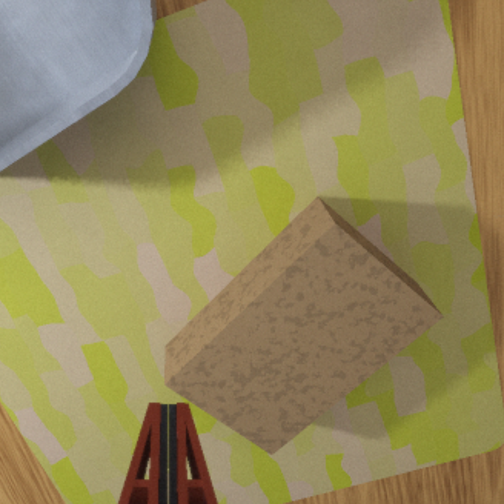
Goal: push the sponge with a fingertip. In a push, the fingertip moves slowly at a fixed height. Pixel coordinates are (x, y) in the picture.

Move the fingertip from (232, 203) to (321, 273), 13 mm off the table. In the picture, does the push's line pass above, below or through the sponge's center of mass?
Above it

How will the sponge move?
It slides, and turns clockwise by about 20° (seen from above).
